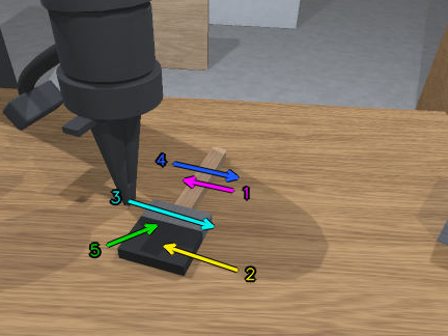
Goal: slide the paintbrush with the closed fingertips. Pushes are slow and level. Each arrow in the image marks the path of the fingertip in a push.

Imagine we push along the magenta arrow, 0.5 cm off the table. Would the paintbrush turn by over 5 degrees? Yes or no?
Yes
